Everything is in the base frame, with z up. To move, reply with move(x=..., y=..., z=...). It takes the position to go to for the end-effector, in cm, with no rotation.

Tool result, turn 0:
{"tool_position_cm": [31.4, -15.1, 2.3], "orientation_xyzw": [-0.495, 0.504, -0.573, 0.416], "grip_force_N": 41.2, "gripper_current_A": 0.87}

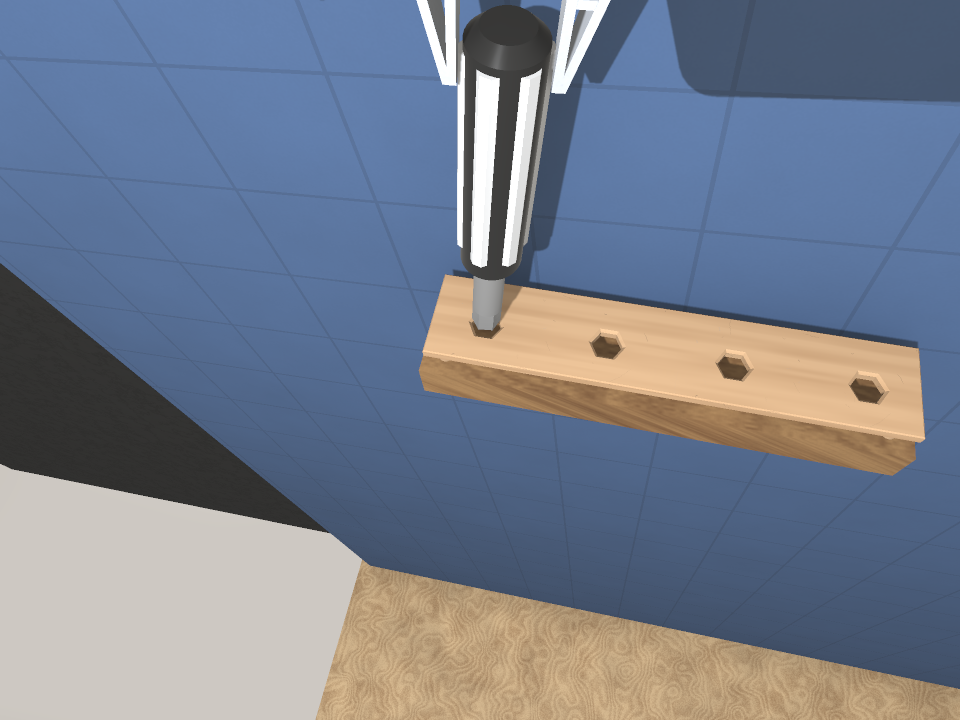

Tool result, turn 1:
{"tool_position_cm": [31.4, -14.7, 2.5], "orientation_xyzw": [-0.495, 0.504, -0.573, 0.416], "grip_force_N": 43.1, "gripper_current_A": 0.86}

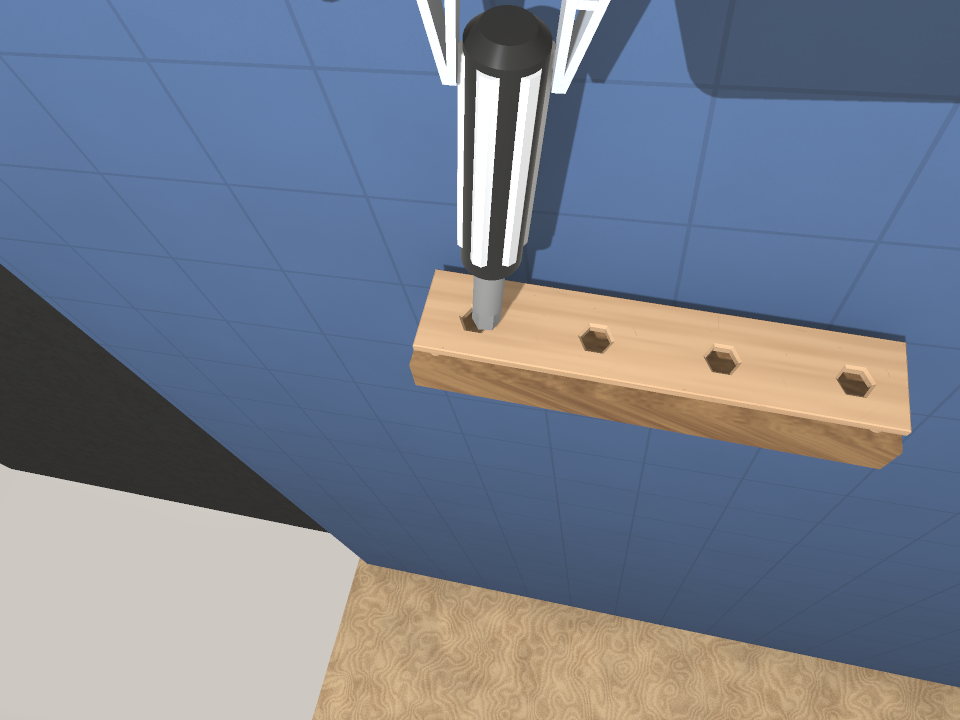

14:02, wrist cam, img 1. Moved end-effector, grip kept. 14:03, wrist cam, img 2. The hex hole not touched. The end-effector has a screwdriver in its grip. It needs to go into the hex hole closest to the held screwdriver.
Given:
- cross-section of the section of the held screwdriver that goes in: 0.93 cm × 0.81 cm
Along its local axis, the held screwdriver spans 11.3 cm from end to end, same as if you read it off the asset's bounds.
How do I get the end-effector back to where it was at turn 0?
move(x=31.4, y=-15.1, z=2.3)
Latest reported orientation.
[-0.495, 0.504, -0.573, 0.416]
